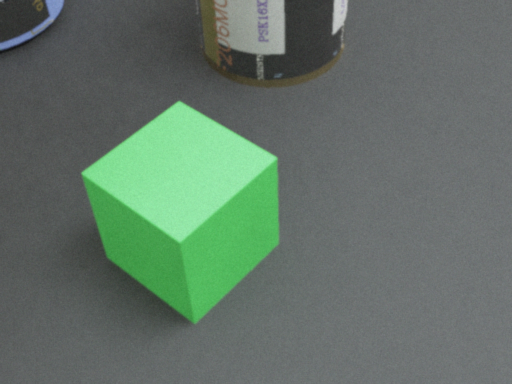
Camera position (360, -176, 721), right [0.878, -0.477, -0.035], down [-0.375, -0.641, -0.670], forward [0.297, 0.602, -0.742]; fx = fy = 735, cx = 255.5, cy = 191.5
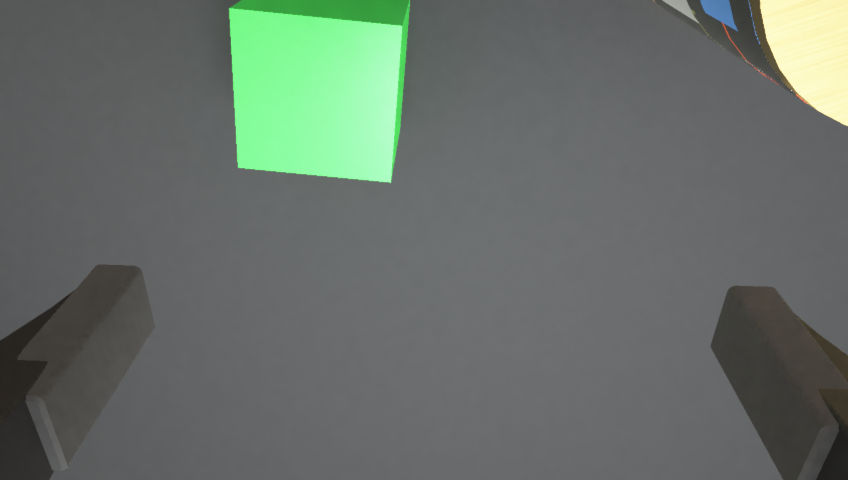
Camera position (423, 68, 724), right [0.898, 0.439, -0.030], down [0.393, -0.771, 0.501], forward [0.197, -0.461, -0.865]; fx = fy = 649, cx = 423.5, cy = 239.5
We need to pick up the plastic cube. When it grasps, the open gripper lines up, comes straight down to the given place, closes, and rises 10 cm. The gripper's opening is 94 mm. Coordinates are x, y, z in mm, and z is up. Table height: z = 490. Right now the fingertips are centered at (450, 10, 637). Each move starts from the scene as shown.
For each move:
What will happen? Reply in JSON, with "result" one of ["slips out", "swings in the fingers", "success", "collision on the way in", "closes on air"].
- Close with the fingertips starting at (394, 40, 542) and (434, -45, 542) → {"result": "closes on air"}
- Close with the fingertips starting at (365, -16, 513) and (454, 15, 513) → {"result": "success"}
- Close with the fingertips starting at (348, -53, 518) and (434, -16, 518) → {"result": "collision on the way in"}
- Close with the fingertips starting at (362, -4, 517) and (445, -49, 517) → {"result": "slips out"}
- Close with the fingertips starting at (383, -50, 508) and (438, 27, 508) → {"result": "success"}
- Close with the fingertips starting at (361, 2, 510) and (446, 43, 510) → {"result": "slips out"}
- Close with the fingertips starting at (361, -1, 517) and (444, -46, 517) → {"result": "slips out"}
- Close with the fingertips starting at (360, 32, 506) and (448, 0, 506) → {"result": "slips out"}
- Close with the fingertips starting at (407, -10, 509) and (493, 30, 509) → {"result": "collision on the way in"}
